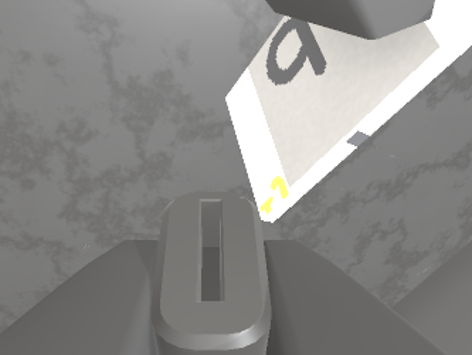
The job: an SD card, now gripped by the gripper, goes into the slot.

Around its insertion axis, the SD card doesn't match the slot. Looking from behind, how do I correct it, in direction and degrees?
Clockwise by 16°
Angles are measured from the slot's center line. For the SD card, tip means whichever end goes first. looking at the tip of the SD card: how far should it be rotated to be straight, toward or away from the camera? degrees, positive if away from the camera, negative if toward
-8°
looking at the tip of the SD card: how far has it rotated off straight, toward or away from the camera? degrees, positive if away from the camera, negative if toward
+8°
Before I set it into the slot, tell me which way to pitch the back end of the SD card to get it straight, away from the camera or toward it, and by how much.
Away from the camera by 8°
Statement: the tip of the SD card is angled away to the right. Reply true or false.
false
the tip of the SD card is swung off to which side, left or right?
left
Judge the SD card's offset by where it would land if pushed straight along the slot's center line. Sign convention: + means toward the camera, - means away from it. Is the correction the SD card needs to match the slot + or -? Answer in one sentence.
The correction is +.
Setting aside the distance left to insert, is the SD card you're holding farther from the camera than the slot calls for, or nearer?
Farther
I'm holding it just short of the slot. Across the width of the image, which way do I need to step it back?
To the left.
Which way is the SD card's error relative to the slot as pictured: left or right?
Right
